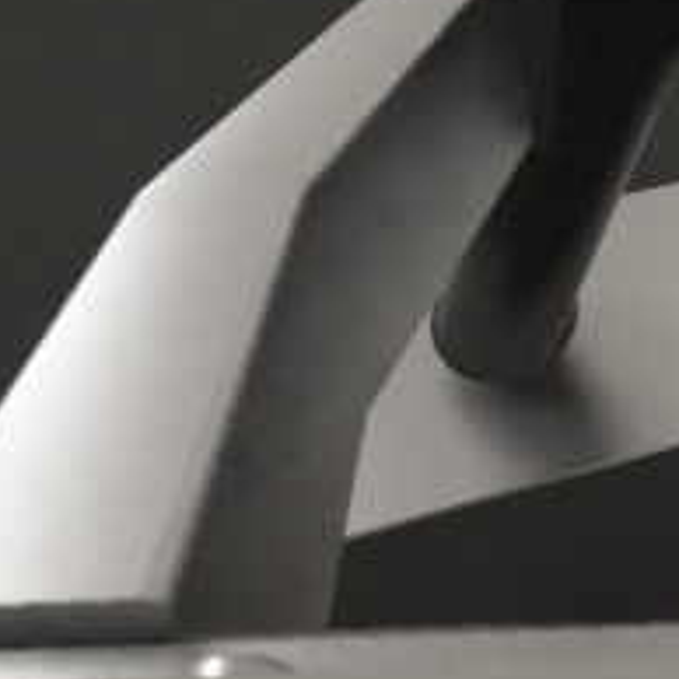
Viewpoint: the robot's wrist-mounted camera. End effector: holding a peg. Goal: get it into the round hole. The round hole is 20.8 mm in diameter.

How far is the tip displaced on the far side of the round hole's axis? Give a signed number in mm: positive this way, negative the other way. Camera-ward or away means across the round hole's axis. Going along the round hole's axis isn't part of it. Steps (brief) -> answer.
Tip at [498, 321], round hole at [505, 314]
Gap along the axis ≈ 4.8 mm
Pushed straight in, it lands at [501, 341]
Its miss has a component of 26.2 px toward the camera
Scale that way ≈ 6.32 px/mm
Offset = 26.2 / 6.32 = 4.1 mm
=> -4.1
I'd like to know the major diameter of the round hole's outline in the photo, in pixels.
152 px
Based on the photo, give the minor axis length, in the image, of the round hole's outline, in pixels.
127 px
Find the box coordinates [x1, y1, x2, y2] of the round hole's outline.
[430, 251, 578, 383]
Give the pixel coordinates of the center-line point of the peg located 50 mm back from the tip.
[596, 68]
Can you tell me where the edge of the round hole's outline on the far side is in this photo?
[495, 253]
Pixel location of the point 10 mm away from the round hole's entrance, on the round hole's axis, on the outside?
[498, 270]
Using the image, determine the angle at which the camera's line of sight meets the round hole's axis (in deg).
34°
